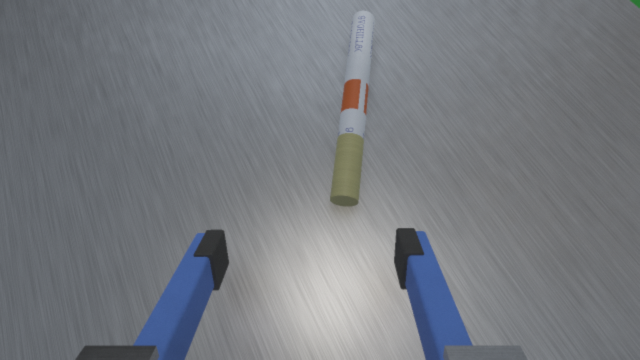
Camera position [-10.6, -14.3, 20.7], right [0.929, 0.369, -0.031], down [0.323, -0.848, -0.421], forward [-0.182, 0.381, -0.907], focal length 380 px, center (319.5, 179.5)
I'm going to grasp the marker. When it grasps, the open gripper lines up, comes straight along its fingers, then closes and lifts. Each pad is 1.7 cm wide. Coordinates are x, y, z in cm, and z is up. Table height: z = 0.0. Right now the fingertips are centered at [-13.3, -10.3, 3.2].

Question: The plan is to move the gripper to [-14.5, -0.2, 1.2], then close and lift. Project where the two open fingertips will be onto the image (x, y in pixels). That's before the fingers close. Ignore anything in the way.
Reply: [293, 100] and [419, 98]

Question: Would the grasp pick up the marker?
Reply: Yes.

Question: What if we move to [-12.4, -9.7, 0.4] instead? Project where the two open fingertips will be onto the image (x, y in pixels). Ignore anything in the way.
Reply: [260, 255] and [406, 254]

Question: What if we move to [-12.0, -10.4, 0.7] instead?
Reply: [260, 269] and [411, 268]

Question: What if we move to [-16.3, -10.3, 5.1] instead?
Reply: [156, 212] and [334, 210]

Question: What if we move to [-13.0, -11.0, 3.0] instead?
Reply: [227, 262] and [396, 261]
